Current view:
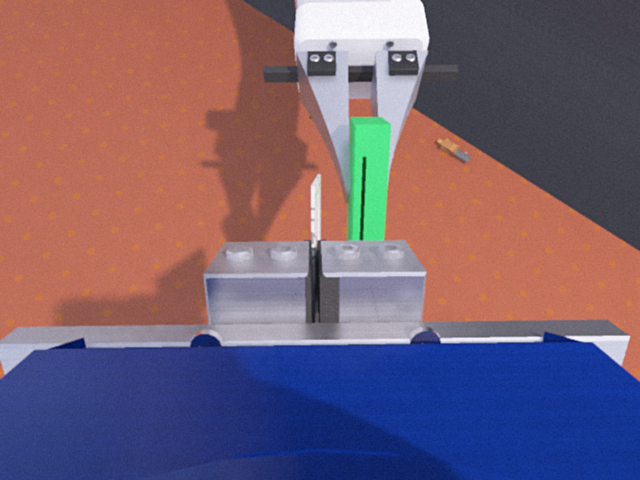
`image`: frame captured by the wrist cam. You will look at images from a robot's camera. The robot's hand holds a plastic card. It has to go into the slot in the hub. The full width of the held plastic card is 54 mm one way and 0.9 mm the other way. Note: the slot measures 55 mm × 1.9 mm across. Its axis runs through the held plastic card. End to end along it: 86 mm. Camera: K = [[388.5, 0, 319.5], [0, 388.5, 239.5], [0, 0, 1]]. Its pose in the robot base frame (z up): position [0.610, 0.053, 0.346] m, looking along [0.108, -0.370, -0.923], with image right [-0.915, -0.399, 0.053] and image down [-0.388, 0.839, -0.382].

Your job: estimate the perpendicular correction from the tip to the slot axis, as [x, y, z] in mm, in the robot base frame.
[-17.5, -10.5, 4.3]
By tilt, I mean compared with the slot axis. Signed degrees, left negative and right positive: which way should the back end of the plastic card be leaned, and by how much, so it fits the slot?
-2°
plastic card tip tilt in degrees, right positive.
-2
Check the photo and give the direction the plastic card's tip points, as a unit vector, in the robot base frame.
[0.17, -0.53, -0.83]
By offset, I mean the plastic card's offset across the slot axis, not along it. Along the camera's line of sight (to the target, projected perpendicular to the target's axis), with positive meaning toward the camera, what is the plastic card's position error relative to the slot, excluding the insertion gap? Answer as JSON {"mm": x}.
{"mm": -2}
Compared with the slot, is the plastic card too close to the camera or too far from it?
Too far
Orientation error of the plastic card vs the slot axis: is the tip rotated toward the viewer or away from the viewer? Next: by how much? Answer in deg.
11 degrees away
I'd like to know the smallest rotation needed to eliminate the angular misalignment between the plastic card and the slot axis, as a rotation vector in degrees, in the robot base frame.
[-10, -4, 0]
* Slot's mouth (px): [362, 213]
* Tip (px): [319, 235]
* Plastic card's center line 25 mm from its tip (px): [318, 247]
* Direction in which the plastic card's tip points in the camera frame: [0.01, -0.20, 0.98]
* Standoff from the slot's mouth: 18 mm
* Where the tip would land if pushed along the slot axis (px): [320, 221]
